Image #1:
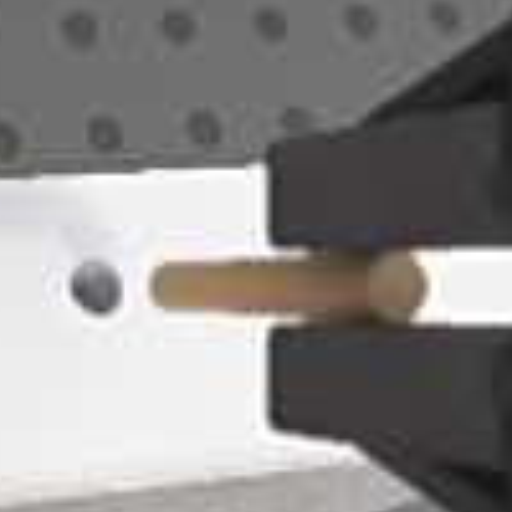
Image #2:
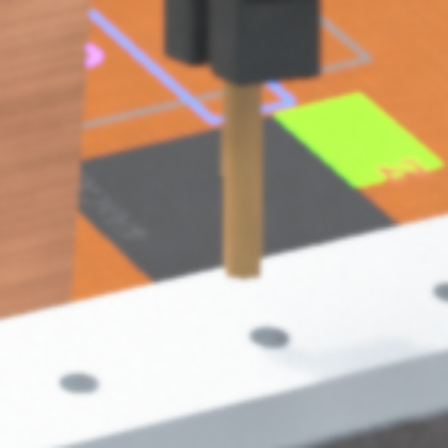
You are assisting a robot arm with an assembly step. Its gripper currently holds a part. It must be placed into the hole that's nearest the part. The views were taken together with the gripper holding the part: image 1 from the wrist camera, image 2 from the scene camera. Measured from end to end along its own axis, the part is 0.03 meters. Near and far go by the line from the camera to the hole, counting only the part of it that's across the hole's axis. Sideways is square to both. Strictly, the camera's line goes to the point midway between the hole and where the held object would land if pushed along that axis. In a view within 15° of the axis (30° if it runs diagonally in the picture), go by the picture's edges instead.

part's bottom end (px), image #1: [172, 286]
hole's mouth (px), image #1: [96, 287]
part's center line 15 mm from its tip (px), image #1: [273, 286]
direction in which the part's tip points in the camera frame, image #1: [-0.26, 0.00, 0.97]
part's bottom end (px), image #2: [243, 276]
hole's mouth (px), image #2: [269, 337]
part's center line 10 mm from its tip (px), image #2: [242, 184]
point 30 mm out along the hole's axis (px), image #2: [290, 92]
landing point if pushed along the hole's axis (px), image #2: [238, 331]
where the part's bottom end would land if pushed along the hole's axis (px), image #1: [129, 313]
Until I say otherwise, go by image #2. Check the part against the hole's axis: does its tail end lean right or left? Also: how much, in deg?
5 degrees left
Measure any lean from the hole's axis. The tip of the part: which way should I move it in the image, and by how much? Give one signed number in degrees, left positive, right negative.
5°
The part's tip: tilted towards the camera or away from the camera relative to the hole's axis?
towards
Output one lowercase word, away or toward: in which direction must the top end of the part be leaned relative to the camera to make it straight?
toward
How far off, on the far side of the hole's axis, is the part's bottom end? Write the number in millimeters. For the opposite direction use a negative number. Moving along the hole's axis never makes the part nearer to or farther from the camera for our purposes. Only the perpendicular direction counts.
0.6
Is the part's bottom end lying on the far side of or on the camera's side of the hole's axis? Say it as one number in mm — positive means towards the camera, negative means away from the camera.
-0.6
